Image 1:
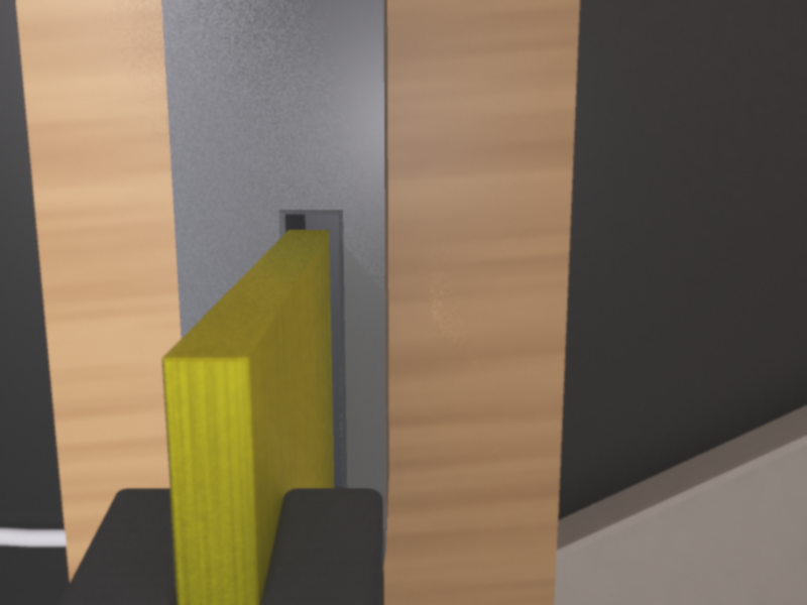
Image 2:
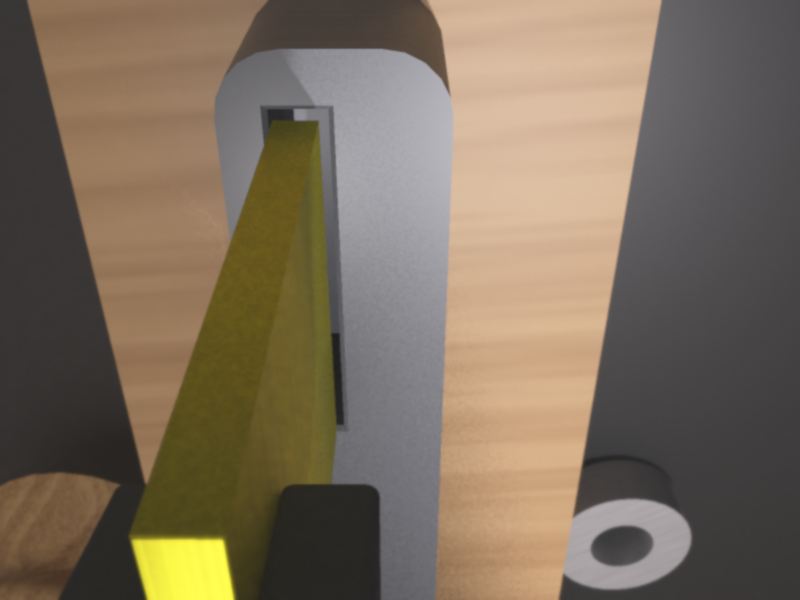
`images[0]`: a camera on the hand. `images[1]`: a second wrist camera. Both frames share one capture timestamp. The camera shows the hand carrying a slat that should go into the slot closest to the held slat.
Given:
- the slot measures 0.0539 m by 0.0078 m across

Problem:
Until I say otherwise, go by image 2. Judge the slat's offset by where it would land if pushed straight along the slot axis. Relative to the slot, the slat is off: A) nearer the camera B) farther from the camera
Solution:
A
